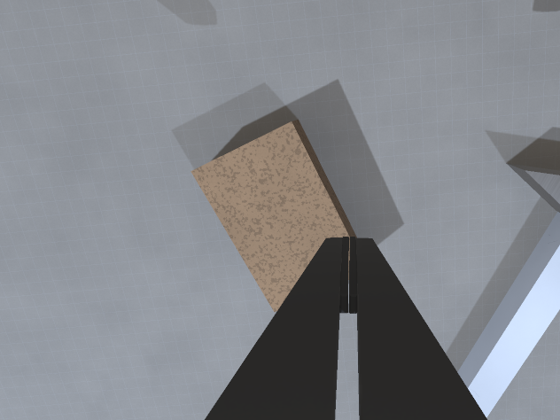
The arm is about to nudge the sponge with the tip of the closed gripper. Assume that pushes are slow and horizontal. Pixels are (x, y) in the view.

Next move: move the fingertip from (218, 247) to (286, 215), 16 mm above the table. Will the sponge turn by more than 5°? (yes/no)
no
